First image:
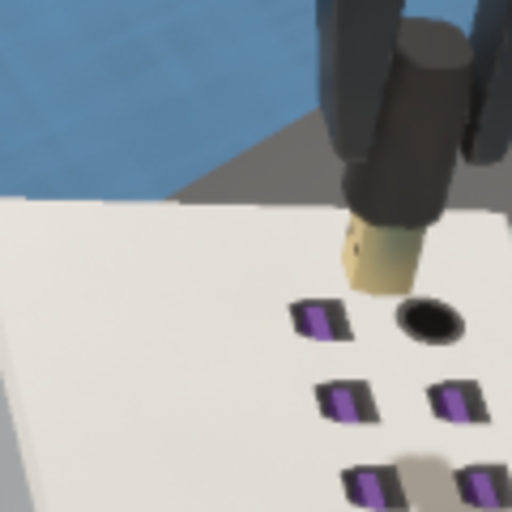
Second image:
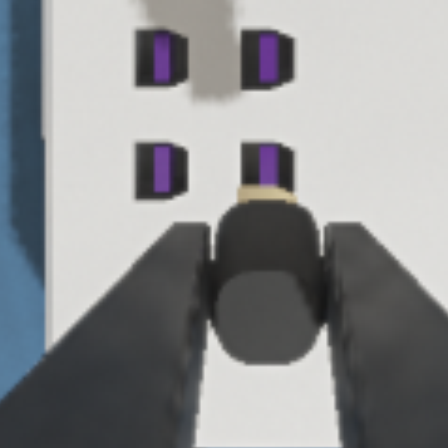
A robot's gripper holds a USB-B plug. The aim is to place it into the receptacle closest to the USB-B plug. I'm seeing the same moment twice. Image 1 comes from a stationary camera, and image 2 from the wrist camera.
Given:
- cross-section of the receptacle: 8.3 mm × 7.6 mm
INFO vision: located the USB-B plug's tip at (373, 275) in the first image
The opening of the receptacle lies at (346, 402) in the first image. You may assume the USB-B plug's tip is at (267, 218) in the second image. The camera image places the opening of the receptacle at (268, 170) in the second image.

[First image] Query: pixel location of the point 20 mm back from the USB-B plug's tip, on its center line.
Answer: (403, 149)
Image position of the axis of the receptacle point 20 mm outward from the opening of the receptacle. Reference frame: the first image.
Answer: (374, 283)
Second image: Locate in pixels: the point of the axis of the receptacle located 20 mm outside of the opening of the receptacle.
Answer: (267, 209)
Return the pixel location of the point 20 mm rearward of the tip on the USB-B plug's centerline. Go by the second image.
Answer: (267, 268)
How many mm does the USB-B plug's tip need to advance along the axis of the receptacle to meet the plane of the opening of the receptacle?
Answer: 20.4 mm
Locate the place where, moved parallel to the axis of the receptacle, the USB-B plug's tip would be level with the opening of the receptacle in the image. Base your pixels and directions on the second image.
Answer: (267, 177)
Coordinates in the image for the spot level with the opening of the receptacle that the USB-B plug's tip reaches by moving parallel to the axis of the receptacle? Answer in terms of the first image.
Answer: (344, 397)
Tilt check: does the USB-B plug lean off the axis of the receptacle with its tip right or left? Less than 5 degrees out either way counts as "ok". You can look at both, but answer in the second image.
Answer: ok
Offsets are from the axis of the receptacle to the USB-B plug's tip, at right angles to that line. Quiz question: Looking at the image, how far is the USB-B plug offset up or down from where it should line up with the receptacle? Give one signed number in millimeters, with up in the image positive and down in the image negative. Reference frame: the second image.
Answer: -0.9 mm
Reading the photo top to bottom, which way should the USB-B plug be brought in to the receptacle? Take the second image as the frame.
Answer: Toward the top
